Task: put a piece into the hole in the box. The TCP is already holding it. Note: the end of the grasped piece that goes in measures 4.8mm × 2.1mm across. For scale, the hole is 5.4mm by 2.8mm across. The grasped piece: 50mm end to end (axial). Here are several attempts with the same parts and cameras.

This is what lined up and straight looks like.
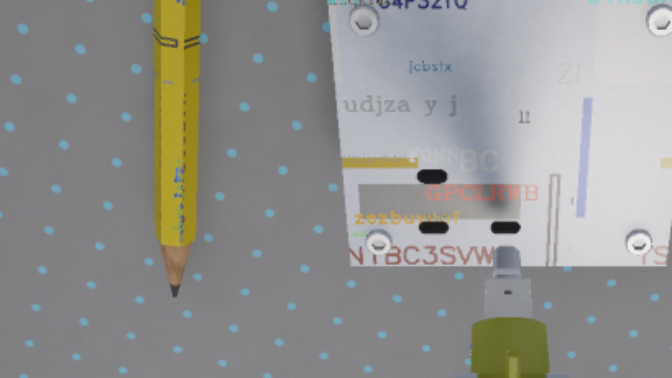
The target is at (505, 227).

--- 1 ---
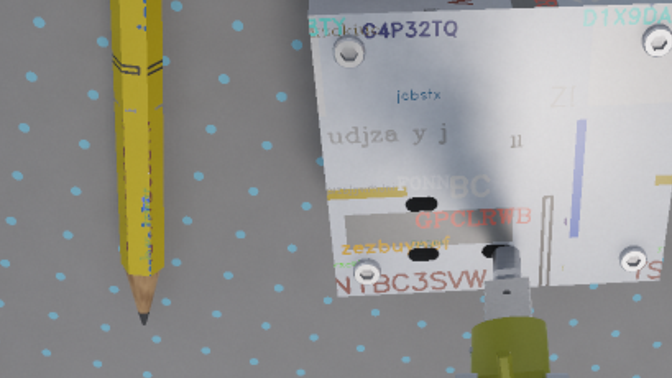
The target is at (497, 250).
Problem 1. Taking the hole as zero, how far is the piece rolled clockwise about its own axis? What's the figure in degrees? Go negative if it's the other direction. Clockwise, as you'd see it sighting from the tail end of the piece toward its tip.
-7
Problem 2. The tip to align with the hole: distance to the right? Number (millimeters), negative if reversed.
-1.5
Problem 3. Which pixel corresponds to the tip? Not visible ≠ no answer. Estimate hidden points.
(506, 249)
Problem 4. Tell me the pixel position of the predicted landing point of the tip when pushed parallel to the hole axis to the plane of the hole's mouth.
(505, 248)
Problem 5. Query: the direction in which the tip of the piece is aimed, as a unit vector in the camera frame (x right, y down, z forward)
[0.00, -0.62, 0.79]

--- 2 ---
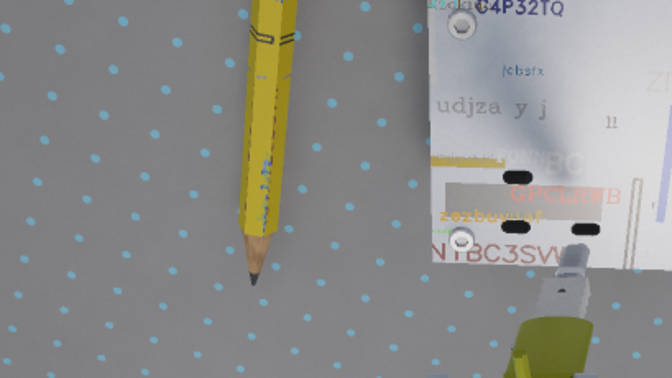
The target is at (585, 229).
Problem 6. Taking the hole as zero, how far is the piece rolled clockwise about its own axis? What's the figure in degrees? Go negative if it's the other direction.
-11
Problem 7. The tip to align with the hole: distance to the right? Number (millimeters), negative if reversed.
1.7
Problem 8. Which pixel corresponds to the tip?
(577, 247)
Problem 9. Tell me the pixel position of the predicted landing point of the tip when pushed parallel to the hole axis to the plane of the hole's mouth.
(575, 211)
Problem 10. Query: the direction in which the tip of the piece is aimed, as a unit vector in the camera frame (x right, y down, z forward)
[0.21, -0.62, 0.75]

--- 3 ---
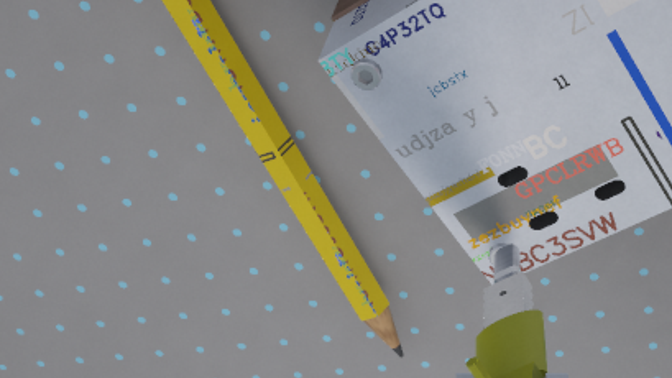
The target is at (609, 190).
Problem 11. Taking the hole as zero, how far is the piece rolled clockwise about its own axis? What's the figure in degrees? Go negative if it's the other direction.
4
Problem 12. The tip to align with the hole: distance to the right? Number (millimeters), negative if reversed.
16.7
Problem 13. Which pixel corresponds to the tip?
(506, 249)
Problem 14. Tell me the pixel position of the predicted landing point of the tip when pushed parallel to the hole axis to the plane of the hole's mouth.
(507, 241)
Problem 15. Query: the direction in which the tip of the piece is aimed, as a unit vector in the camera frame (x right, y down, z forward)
[0.00, -0.62, 0.79]

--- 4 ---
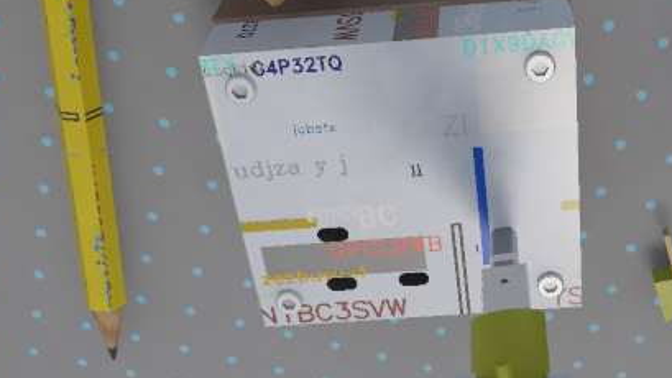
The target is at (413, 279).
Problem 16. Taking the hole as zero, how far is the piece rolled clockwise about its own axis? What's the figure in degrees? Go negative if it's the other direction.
-4
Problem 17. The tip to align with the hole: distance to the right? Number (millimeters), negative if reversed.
-15.1
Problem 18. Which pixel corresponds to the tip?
(502, 231)
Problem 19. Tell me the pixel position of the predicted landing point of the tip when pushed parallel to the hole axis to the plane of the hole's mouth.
(502, 230)
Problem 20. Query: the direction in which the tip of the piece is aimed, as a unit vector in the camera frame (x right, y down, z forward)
[-0.02, -0.69, 0.72]

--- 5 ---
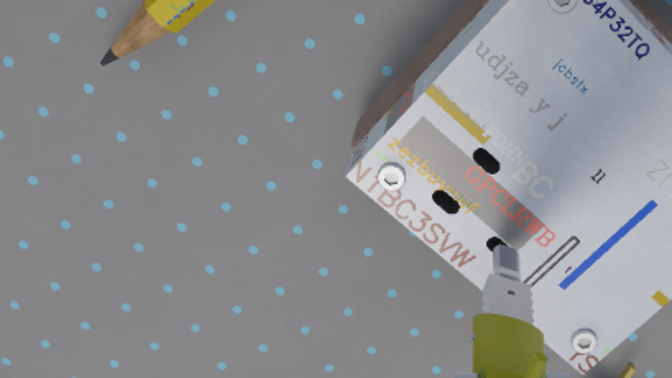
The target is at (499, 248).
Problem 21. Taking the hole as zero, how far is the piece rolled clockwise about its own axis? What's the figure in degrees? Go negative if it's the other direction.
-24
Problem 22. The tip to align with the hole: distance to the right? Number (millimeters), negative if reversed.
-1.0
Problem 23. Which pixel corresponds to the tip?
(505, 249)
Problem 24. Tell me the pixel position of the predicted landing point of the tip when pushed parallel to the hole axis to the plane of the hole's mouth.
(505, 244)
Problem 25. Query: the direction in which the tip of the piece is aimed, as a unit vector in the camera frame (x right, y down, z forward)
[0.00, -0.62, 0.79]

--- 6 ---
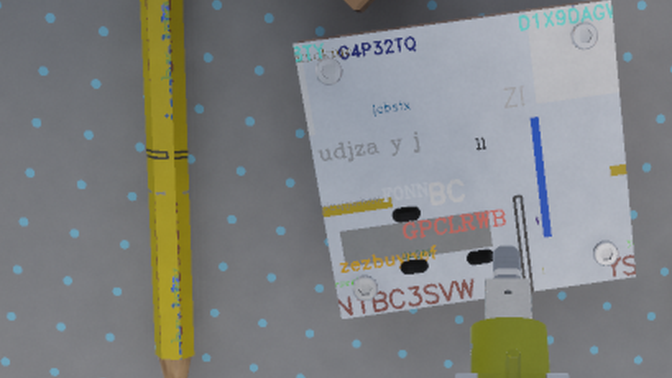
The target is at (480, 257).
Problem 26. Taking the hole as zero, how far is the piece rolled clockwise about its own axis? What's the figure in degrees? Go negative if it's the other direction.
7
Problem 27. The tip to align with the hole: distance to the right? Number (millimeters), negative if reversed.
-3.1
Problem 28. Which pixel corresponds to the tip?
(506, 249)
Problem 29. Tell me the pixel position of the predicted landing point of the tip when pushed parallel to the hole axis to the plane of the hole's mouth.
(496, 230)
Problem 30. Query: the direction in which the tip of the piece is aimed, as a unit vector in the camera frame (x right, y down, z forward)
[0.00, -0.62, 0.79]

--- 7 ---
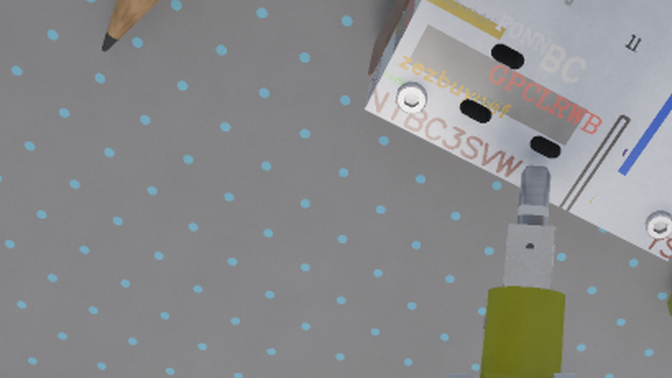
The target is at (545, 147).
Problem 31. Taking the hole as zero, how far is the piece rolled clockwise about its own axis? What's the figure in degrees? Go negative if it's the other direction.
-29
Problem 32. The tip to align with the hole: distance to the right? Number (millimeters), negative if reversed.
1.7
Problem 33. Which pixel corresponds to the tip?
(536, 168)
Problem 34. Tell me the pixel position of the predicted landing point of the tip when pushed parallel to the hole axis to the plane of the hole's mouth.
(536, 162)
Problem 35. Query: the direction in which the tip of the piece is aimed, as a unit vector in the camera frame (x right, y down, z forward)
[0.09, -0.90, 0.43]
